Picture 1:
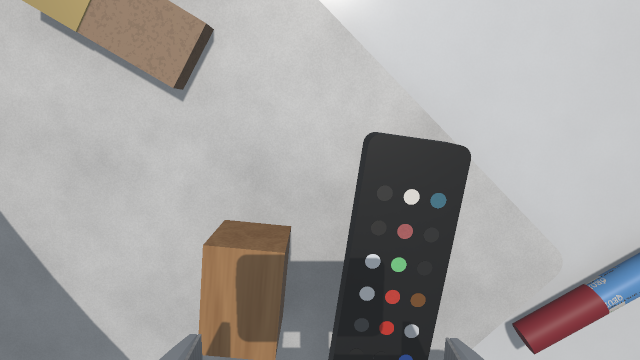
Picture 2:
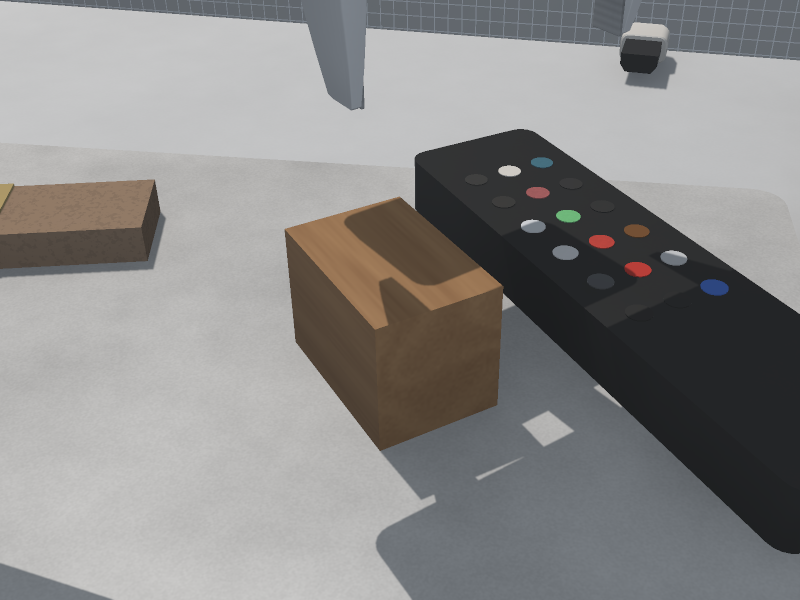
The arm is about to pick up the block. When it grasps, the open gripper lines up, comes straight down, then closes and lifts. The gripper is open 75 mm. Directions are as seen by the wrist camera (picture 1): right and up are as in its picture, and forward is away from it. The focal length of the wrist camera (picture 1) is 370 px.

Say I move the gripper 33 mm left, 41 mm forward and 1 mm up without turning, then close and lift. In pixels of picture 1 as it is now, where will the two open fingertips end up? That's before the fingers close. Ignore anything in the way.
[155, 301] and [333, 304]

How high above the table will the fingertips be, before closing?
33 mm

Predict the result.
It's held firmly, and lifts cleanly.

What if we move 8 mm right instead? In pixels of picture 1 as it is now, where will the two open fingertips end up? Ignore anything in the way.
[227, 347] and [468, 351]

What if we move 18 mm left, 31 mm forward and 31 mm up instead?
[180, 233] and [371, 236]

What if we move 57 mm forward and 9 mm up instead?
[241, 272] and [403, 274]
